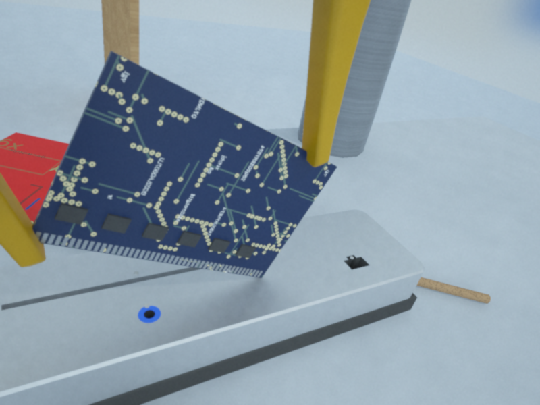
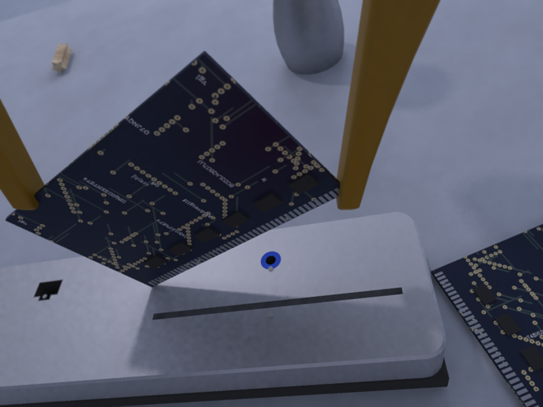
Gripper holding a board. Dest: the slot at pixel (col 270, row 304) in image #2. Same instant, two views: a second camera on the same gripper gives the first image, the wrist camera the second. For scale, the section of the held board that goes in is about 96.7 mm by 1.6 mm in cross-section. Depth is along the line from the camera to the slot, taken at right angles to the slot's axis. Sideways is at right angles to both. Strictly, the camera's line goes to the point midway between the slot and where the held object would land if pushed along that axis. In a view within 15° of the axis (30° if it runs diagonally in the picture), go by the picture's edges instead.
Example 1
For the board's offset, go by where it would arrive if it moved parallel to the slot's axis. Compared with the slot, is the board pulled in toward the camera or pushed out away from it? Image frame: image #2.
Pushed out

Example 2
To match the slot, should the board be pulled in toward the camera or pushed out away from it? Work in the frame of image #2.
Pulled in

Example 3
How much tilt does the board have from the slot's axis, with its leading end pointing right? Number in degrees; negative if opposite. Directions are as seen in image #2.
22.5

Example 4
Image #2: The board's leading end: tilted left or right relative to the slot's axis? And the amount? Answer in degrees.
Right, 22.5°

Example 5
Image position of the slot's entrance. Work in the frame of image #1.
(138, 279)

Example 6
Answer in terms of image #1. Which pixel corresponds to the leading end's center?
(168, 262)

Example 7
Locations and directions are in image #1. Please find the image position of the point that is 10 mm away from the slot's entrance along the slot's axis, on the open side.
(138, 262)

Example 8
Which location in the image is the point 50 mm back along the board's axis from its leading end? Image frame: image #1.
(233, 151)

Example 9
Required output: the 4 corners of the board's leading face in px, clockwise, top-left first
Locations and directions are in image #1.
(35, 239), (256, 275), (257, 277), (36, 242)

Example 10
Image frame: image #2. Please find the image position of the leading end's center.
(235, 245)

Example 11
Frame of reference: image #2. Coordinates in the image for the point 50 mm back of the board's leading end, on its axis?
(120, 174)

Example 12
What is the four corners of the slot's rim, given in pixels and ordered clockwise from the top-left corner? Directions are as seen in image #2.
(157, 313), (397, 287), (398, 294), (155, 319)

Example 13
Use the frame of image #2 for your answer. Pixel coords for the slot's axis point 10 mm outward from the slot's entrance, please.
(263, 292)

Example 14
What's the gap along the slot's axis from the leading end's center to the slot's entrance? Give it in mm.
21 mm

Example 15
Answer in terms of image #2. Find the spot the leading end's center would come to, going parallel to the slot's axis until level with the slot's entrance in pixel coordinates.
(250, 273)

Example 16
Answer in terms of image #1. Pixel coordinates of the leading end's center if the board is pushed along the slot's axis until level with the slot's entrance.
(167, 300)

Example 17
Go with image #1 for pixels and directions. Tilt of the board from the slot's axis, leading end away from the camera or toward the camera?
Toward

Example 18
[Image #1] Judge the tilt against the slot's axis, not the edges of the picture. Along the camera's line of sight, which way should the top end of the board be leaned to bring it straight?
Toward the camera
